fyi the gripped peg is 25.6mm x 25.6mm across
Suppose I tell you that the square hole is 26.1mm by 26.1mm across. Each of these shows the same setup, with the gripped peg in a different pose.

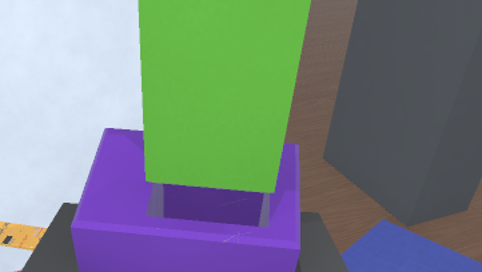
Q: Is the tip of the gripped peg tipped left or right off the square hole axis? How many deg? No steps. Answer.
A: 0.0°
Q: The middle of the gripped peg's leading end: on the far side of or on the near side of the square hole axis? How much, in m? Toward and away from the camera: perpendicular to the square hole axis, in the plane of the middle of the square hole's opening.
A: 0.0000 m
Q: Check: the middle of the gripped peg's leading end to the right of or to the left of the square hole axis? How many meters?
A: 0.0000 m

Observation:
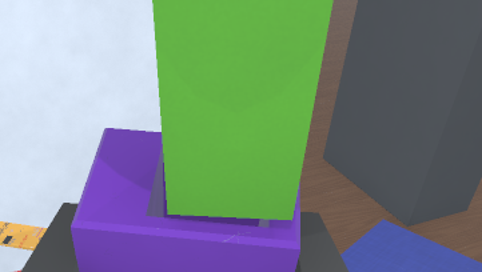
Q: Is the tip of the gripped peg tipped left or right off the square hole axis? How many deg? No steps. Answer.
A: right, 2.5°
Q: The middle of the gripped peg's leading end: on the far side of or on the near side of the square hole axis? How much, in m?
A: near side, 0.0012 m
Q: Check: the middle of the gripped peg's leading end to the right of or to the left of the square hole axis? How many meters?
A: right, 0.0043 m

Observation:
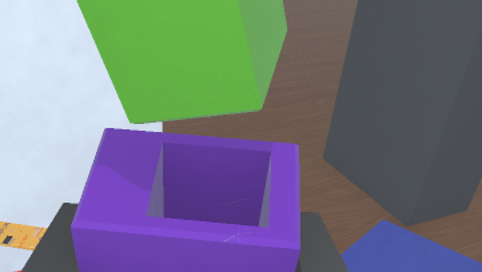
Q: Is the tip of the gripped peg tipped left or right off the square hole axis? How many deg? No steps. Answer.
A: right, 18.6°
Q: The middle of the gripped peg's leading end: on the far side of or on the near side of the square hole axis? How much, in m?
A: far side, 0.0011 m
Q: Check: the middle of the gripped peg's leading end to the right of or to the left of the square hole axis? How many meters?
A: left, 0.0016 m
